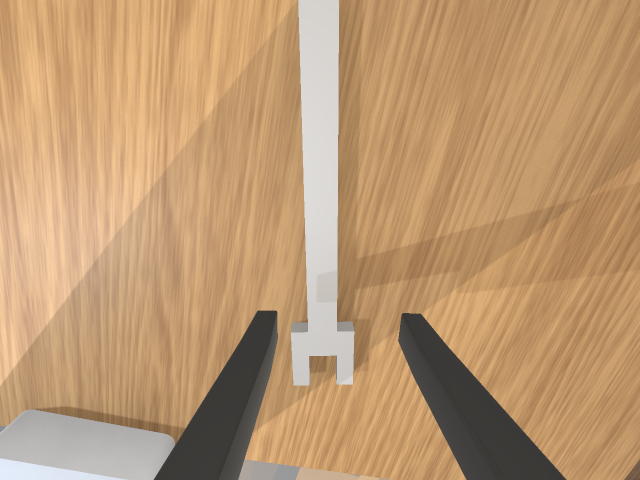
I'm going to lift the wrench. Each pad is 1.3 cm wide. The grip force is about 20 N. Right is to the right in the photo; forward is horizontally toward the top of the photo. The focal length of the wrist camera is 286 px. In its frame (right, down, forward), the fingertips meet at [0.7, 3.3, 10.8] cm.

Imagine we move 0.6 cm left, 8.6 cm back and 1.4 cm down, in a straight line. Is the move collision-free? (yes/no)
yes

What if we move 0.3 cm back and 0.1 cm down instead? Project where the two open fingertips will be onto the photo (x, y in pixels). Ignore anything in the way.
[278, 331] and [398, 333]

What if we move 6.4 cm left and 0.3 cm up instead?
[100, 331] and [228, 334]

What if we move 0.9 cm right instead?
[300, 325] and [422, 327]

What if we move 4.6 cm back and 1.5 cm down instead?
[286, 391] and [382, 392]

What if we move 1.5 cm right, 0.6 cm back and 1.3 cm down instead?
[316, 319] and [423, 321]

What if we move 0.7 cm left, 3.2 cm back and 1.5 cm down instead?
[269, 367] and [369, 368]
